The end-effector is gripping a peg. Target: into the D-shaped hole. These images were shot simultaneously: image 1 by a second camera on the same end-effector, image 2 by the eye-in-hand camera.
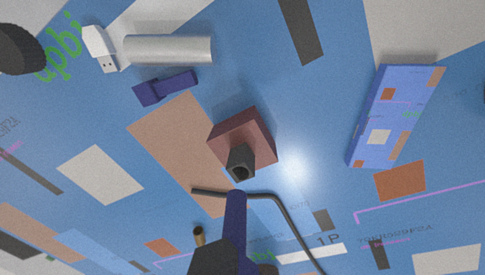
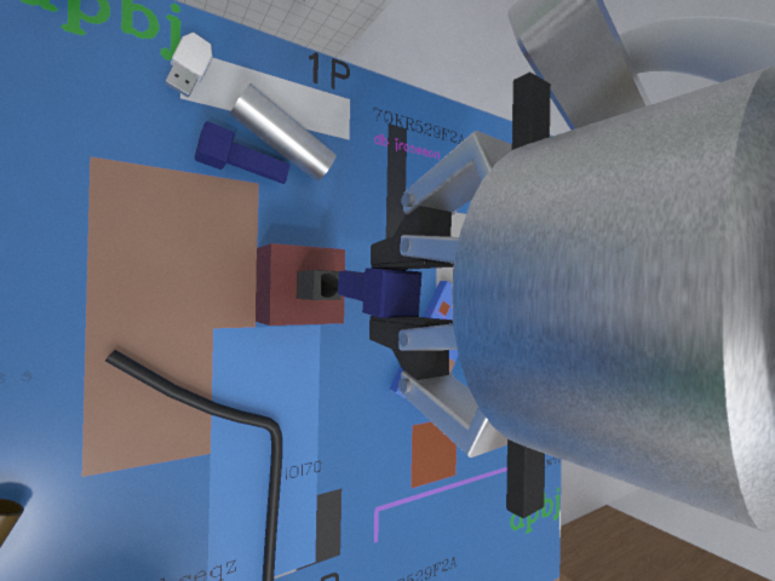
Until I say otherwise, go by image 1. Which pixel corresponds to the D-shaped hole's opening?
(240, 173)

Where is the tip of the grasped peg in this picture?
(236, 195)

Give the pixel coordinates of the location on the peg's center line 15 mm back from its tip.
(234, 219)

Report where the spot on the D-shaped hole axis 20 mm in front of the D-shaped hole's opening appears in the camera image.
(237, 196)

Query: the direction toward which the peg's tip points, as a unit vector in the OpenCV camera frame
[0.03, -0.58, 0.81]

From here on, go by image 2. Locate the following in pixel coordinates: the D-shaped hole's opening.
(327, 285)

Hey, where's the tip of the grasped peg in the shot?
(345, 283)

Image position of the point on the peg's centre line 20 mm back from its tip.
(365, 287)

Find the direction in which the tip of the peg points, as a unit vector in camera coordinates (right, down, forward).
[-0.52, -0.10, 0.85]

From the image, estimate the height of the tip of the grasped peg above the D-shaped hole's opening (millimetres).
19.9

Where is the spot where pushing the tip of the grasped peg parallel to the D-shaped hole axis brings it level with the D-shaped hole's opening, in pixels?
(327, 283)

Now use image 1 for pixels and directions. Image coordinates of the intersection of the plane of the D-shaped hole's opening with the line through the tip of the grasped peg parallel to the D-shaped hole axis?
(239, 172)

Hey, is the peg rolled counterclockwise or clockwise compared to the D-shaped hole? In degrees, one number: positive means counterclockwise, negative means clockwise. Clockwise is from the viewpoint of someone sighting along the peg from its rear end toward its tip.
0

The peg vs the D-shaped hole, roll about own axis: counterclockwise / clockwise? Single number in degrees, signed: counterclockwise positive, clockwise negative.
0

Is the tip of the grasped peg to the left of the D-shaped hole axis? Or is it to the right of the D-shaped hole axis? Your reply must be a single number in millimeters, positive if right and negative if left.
-0.5

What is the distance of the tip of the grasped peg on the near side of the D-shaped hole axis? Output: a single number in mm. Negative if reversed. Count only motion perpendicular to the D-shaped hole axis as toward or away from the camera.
0.6

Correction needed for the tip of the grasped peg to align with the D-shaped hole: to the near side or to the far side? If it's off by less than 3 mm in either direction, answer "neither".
neither

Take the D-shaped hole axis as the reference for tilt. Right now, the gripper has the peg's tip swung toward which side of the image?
Left

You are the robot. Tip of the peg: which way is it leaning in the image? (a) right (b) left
b

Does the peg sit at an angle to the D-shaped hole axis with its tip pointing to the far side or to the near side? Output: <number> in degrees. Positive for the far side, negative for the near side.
-5

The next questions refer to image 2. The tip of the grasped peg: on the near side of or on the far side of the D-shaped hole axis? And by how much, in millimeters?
0.0 mm

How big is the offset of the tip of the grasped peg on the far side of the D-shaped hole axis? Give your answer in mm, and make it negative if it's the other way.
0.0
